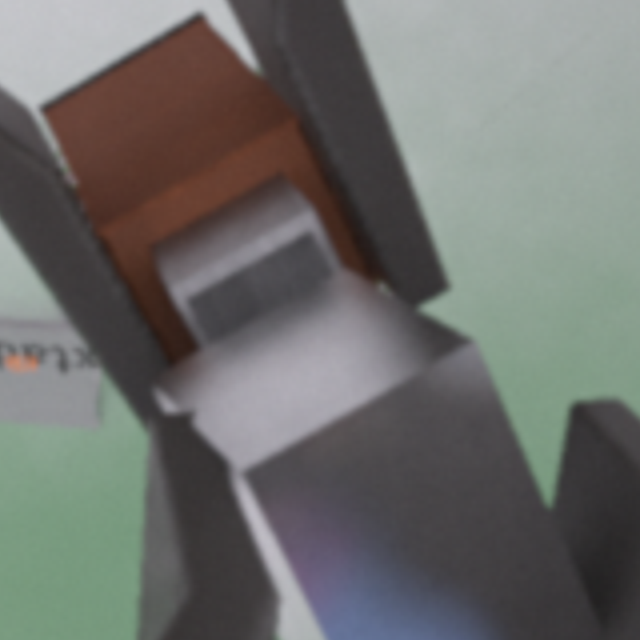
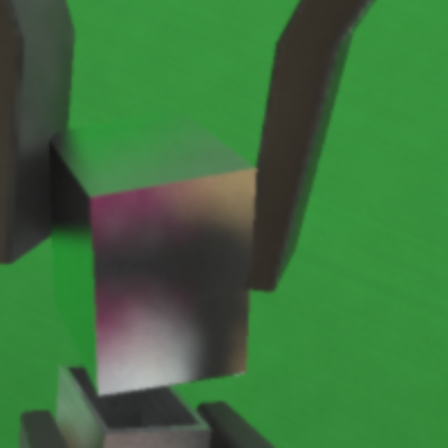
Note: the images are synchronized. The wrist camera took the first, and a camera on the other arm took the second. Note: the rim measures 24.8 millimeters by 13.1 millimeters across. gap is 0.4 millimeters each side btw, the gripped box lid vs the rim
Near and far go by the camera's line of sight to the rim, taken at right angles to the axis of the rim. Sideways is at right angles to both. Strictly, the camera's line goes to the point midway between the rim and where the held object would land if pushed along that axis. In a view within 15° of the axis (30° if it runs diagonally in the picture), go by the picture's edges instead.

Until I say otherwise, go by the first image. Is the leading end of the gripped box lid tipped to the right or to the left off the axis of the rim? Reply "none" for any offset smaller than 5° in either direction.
Left
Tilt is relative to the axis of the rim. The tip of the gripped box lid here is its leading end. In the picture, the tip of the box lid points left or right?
left
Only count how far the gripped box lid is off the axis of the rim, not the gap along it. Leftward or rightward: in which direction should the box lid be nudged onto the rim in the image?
Rightward
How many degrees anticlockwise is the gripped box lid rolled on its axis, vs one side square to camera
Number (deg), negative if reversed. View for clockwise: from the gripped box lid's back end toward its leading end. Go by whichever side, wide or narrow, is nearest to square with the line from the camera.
-20.2
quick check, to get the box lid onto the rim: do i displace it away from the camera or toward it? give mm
toward the camera, 6.5 mm
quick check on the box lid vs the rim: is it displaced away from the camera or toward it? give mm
away from the camera, 6.5 mm
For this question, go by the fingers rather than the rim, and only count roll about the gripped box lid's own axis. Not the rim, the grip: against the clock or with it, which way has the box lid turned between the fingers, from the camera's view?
against
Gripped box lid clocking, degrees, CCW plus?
+27.6°
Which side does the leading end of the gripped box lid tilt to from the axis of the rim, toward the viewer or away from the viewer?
Away
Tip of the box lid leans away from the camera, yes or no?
Yes
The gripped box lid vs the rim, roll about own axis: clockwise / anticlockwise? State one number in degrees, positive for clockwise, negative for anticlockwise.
2.4
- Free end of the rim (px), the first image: (302, 368)
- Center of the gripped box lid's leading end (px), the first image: (317, 473)
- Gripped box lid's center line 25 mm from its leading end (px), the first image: (435, 577)
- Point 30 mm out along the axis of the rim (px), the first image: (405, 530)
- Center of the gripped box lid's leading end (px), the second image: (141, 337)
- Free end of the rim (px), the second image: (129, 394)
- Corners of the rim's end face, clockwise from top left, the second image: (59, 364), (149, 360), (211, 429), (105, 434)
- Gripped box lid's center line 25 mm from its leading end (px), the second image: (139, 153)
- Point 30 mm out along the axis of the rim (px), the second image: (153, 161)
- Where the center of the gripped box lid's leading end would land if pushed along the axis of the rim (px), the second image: (137, 375)
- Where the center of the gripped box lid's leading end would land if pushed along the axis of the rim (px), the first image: (301, 445)
